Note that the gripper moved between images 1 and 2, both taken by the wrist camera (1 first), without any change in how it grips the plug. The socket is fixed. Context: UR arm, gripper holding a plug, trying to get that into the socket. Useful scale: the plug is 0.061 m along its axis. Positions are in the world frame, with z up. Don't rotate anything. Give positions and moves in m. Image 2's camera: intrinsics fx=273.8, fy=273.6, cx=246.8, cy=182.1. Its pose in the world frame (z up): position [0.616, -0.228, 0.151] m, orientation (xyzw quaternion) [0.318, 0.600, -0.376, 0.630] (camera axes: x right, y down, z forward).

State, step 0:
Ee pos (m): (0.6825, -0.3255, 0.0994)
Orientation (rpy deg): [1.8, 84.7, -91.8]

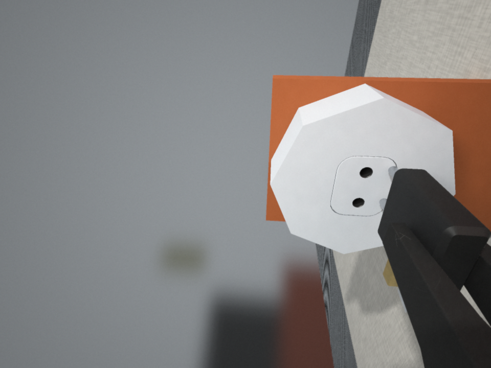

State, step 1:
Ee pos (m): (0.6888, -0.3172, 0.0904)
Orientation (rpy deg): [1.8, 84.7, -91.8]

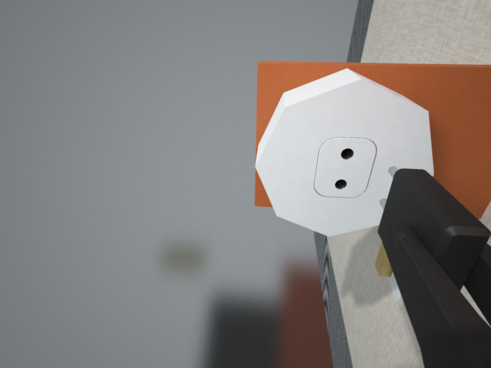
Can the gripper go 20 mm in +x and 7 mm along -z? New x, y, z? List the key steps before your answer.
Now at (0.6888, -0.3172, 0.0904)
Move by (0.0200, 0.0000, -0.0070)
x: 0.6888 + 0.0200 = 0.7088
y: -0.3172 + 0.0000 = -0.3172
z: 0.0904 - 0.0070 = 0.0834
Final answer: (0.7088, -0.3172, 0.0834)
